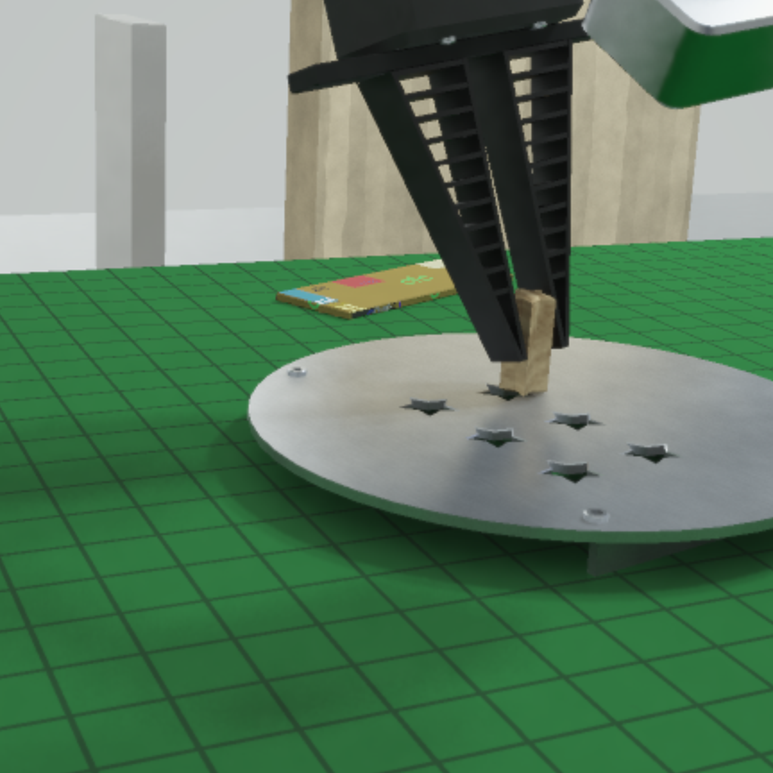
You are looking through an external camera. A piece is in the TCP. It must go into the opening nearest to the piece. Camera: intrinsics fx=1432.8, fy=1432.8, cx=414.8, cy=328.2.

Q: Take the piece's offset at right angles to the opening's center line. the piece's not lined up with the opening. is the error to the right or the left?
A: to the right

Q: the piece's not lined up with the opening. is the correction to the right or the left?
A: to the left
